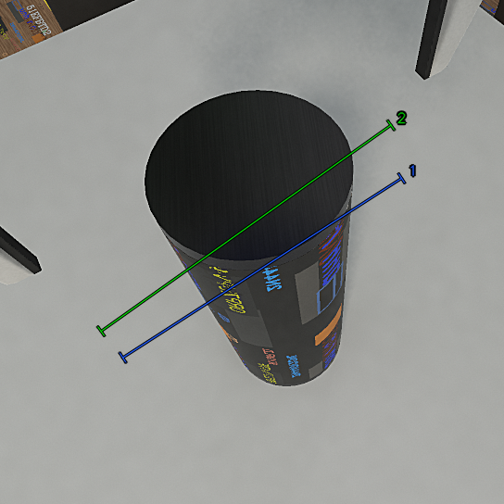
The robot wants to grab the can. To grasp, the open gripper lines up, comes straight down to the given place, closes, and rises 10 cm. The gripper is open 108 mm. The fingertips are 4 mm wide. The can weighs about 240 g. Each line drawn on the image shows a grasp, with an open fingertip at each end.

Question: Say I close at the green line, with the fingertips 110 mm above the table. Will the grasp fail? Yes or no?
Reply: No
